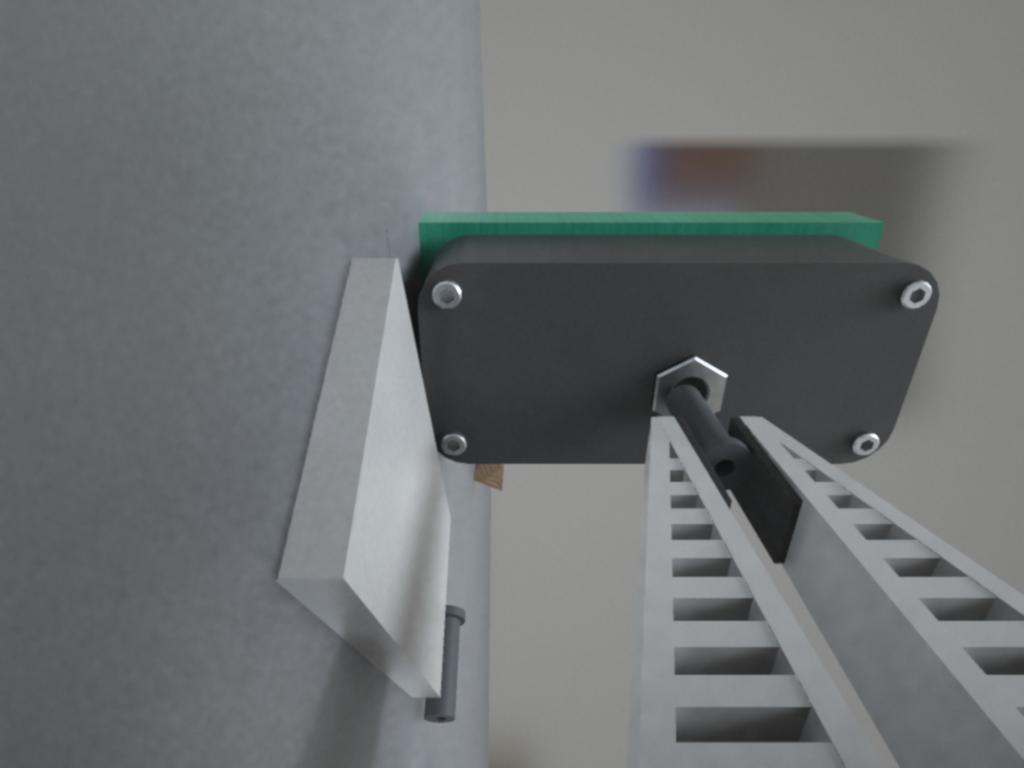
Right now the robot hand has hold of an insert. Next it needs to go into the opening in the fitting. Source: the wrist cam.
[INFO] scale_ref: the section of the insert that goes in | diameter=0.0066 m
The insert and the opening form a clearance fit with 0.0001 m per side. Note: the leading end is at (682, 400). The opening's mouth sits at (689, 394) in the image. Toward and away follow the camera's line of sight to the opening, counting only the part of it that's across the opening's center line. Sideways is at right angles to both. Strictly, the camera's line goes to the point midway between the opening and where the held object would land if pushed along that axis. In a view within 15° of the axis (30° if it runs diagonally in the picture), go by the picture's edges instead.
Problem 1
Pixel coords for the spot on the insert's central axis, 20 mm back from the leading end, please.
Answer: (719, 460)
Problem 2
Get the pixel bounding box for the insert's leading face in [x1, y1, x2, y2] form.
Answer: [665, 385, 700, 415]
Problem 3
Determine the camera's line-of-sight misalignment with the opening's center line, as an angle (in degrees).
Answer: 33°
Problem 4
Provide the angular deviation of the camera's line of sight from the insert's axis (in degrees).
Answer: 33°
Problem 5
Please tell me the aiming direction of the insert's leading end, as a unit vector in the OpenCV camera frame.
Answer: [0.00, -0.43, 0.90]
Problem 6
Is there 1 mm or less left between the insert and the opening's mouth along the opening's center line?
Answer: yes
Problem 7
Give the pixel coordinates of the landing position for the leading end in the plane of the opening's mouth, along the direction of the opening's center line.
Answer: (682, 399)
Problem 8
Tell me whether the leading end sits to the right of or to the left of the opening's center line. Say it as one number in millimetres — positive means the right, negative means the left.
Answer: -2
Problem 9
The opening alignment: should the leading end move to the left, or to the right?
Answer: right
